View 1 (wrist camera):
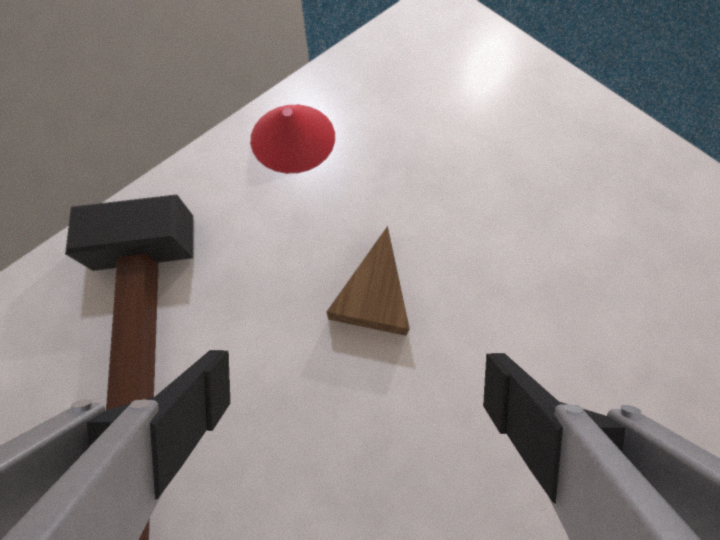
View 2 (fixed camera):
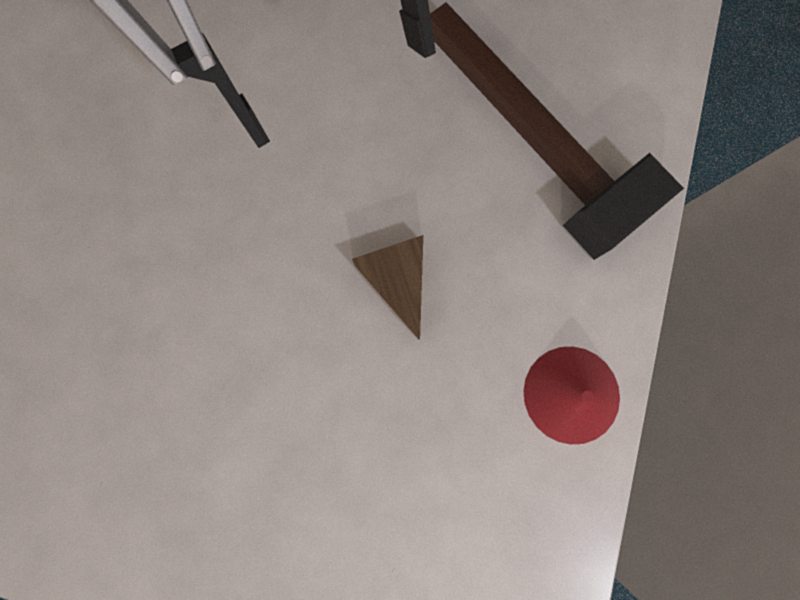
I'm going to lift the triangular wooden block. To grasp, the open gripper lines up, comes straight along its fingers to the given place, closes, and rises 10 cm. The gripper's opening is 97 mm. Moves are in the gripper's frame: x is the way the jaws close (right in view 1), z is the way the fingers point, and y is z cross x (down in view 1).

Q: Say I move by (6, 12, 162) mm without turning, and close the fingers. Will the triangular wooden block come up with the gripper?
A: Yes
